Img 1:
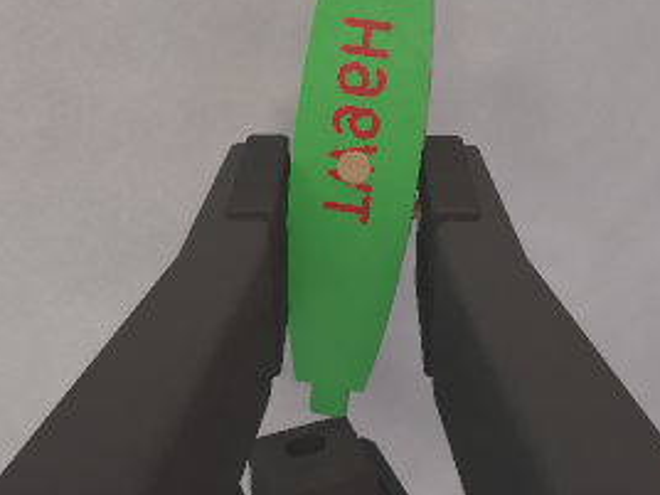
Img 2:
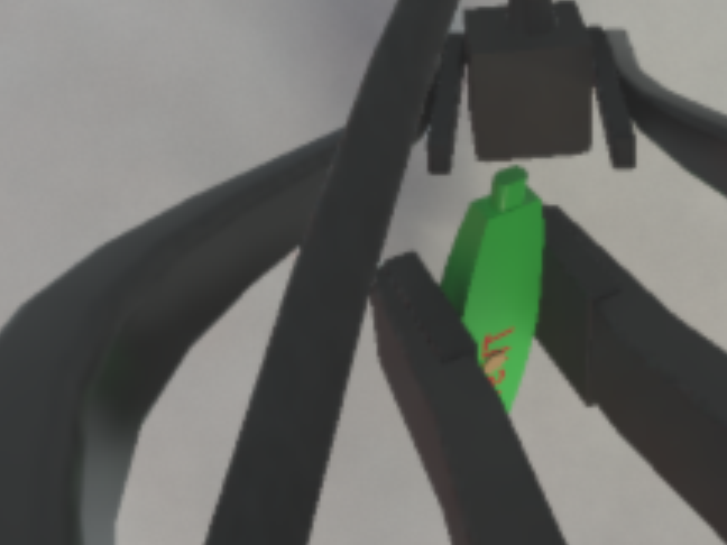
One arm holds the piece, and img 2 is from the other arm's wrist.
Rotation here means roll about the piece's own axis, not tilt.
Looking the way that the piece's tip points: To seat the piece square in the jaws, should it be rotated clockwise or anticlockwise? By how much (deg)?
Anticlockwise, 7.9°
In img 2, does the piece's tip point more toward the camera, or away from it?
Toward
